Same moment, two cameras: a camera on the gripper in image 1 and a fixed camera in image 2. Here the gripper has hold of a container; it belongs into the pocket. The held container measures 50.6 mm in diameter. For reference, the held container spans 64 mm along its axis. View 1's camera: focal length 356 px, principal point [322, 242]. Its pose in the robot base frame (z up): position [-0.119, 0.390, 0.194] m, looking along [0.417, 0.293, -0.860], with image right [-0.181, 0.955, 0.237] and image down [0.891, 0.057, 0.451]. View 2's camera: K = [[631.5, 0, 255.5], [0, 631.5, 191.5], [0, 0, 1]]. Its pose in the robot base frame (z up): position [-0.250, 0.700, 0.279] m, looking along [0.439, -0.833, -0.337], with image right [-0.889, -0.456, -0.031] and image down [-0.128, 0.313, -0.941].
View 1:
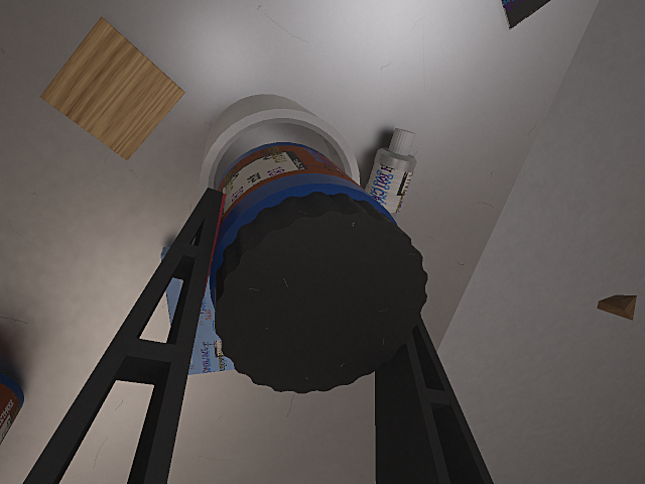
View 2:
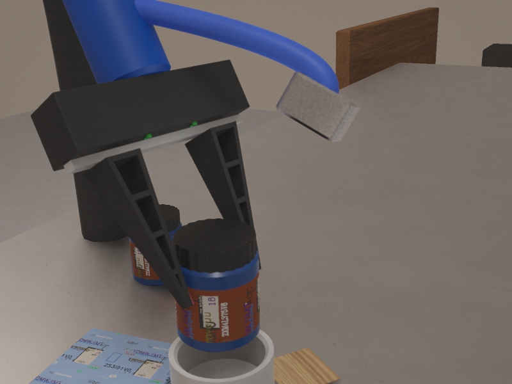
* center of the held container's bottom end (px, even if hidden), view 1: [282, 209]
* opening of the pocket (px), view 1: [283, 193]
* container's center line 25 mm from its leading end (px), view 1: [295, 238]
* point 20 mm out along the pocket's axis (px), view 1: [291, 212]
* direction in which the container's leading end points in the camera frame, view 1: [-0.26, -0.43, 0.86]
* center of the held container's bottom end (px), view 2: [218, 329]
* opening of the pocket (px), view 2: [221, 349]
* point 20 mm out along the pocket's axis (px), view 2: [219, 321]
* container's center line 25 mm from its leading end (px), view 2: [217, 294]
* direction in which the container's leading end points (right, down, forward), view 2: [0.02, 0.93, 0.36]
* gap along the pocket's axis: 12.5 mm
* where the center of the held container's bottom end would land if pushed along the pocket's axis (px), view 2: [219, 347]
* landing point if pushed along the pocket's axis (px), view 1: [278, 198]
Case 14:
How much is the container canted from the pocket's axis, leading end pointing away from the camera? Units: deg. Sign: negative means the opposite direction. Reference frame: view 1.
1
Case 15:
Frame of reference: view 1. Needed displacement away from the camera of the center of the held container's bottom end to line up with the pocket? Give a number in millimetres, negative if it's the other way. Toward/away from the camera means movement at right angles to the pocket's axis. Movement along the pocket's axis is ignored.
-1.0
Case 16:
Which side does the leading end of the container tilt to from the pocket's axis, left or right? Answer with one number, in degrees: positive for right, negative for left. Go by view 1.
-1
